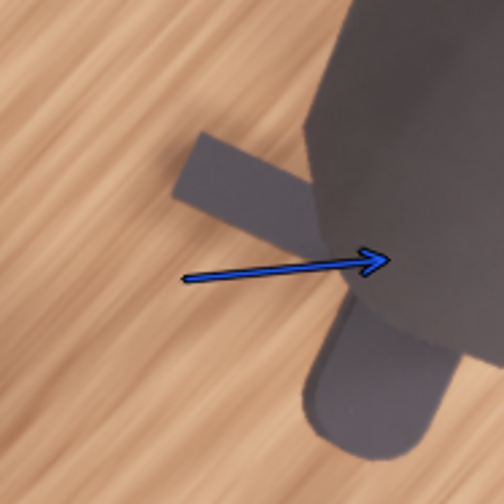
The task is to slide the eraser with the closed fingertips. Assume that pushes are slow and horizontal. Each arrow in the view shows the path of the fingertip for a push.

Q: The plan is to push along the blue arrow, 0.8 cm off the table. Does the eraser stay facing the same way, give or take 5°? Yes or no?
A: No
